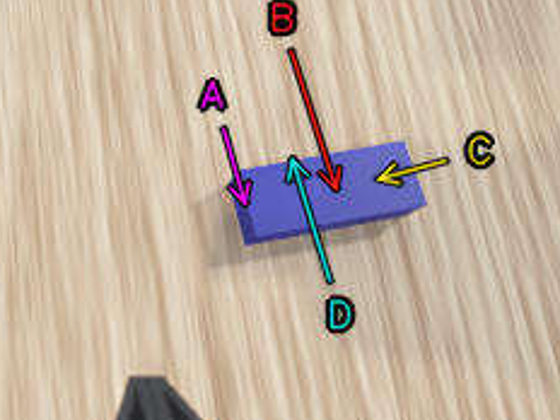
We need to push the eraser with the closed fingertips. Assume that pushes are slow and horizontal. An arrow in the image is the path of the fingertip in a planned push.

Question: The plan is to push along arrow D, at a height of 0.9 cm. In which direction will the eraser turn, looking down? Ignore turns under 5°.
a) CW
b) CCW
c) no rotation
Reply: a
